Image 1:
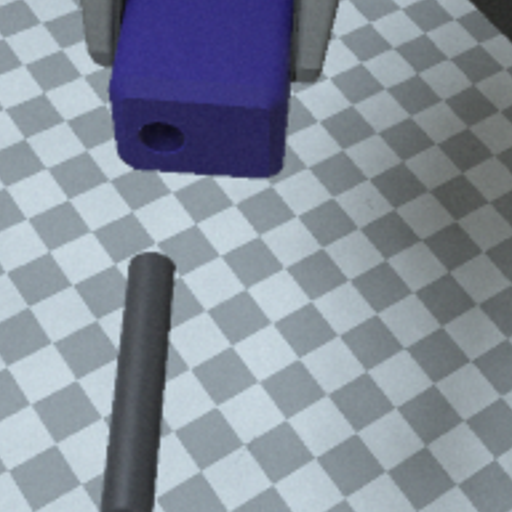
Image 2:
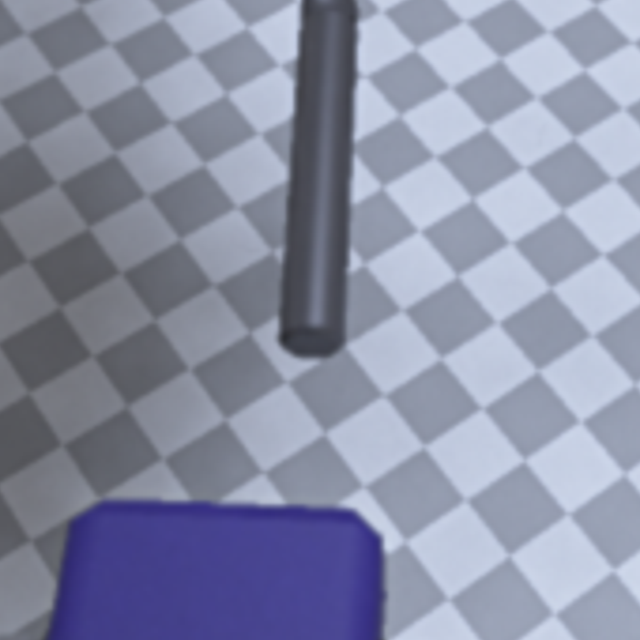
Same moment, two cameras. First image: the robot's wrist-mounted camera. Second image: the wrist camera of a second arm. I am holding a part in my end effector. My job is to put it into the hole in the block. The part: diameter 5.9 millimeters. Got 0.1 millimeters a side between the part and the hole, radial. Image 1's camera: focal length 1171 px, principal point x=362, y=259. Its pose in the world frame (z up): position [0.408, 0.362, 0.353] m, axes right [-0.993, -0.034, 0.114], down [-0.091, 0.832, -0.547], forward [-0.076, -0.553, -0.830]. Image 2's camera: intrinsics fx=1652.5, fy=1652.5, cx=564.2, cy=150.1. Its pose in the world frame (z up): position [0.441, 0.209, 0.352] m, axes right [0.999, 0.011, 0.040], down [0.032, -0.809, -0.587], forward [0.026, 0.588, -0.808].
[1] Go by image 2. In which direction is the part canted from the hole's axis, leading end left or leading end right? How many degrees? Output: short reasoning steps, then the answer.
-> Leading end at x=311, y=347
30 mm back along its center line: x=326, y=71
If it were straight, that would be at x=341, y=71
The difference has a component of 15.1 px left
At about 10.42 px/mm, that's 15.1 / 10.42 = 1.4 mm
Its rear end leans asin(1.4 / 30) = 3° that way, so its leading end points right
Final answer: right, 3°

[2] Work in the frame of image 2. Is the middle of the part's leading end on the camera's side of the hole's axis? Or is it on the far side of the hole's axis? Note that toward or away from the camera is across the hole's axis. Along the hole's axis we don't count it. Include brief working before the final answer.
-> Image 2: leading end at x=311, y=347, hole at x=300, y=542
Image 1: leading end at x=152, y=262, hole at x=161, y=138
Let g be the gap along the axis, d the offset away from image 2's camera, and s the offset to the right in image 2
s ≈ -0.8 mm
In image 2 it looks 16.4 mm out along the axis: 0.94 g - 0.35 d = 16.4
In image 1 it looks 15.8 mm out along the axis: 0.76 g + 0.62 d + 0.17 s = 15.8
Solving: g = 18.6 mm, d = 3.0 mm
Final answer: far side

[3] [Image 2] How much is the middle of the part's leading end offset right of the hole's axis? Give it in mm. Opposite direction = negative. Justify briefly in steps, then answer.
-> Leading end at x=311, y=347, hole at x=300, y=542
Gap along the axis ≈ 18.6 mm
Pushed straight in, it lands at x=288, y=554
Its miss has a component of 10.8 px left
Scale that way ≈ 12.66 px/mm
Offset = 10.8 / 12.66 = 0.9 mm
Final answer: -0.9
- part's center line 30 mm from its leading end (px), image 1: x=130, y=477
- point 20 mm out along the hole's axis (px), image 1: x=140, y=258
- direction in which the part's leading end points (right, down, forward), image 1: [-0.02, -0.82, 0.57]
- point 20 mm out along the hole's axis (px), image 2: x=324, y=318
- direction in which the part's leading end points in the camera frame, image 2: [0.04, 0.83, -0.56]
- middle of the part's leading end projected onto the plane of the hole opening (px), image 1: x=170, y=152

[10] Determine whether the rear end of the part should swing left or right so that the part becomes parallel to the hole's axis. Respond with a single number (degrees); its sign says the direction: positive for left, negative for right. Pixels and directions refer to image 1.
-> 3

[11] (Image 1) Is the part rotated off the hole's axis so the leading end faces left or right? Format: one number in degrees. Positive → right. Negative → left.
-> -3
